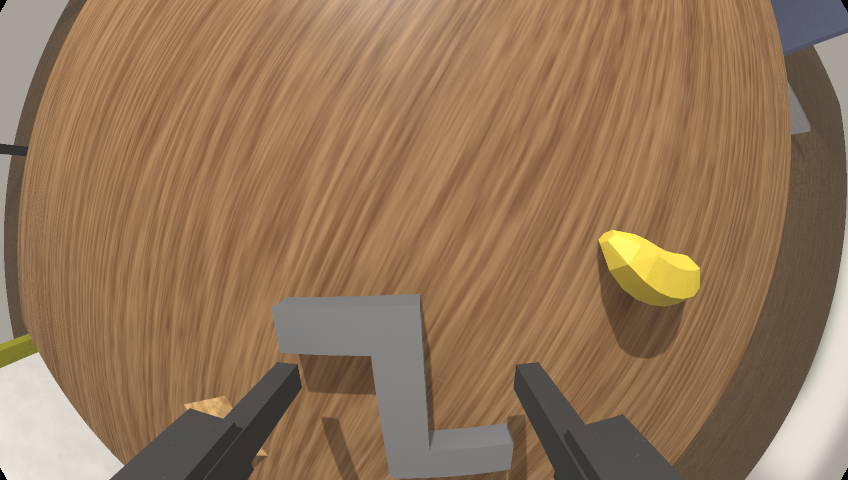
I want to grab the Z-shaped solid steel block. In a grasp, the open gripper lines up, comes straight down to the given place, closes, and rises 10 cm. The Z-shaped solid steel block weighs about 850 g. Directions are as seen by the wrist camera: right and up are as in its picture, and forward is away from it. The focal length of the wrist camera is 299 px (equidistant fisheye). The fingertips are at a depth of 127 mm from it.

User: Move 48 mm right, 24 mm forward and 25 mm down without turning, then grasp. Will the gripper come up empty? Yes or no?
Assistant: Yes

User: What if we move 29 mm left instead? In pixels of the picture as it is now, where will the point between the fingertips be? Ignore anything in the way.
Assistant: [343, 378]
